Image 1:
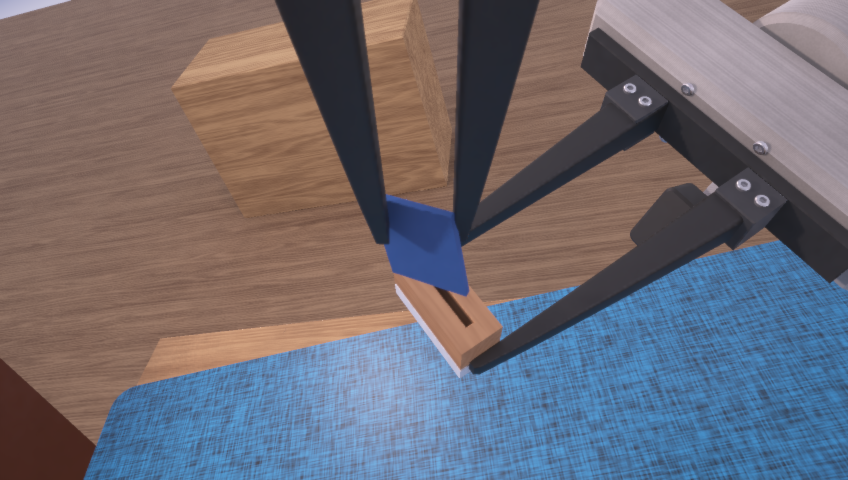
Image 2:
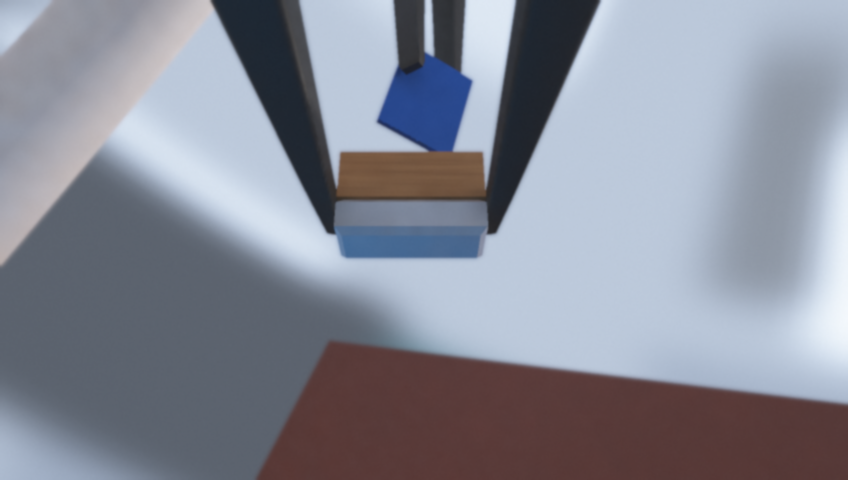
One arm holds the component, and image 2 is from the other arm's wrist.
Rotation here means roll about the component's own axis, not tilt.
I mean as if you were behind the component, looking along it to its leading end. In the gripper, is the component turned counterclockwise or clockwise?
Clockwise
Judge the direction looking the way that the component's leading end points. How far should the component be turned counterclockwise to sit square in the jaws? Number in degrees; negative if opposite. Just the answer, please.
29
